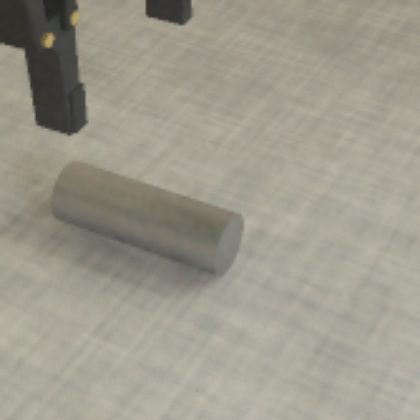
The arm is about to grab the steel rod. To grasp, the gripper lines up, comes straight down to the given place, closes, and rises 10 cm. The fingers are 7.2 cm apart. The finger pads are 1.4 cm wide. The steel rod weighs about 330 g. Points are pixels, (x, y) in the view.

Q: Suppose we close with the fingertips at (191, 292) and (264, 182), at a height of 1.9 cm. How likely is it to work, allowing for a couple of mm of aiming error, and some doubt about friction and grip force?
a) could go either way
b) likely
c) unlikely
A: a
